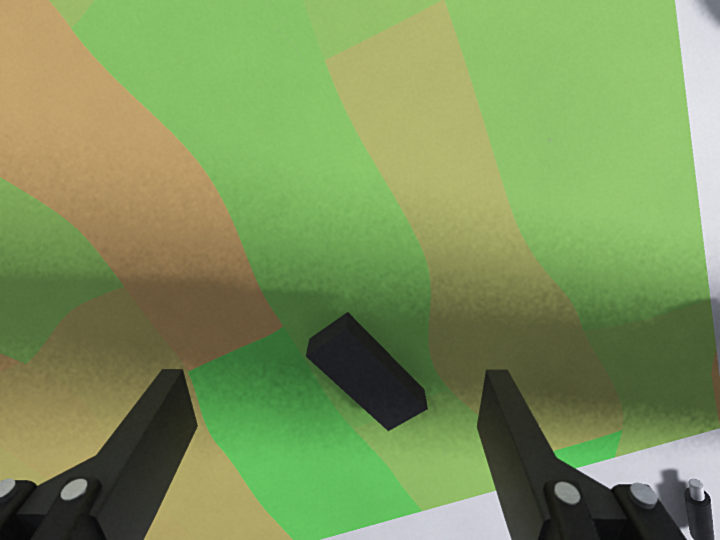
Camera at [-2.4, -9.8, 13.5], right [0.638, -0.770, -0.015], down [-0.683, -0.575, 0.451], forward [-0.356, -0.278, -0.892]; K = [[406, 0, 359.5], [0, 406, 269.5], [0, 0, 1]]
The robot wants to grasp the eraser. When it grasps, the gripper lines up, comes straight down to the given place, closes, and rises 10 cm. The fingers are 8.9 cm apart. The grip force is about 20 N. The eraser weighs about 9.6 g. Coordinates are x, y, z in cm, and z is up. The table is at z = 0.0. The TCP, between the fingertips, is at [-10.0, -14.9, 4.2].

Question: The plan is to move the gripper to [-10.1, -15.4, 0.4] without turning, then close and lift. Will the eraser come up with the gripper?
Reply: Yes.

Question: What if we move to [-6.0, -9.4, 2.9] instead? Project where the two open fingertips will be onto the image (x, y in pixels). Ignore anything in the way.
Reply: [101, 174] and [439, 172]
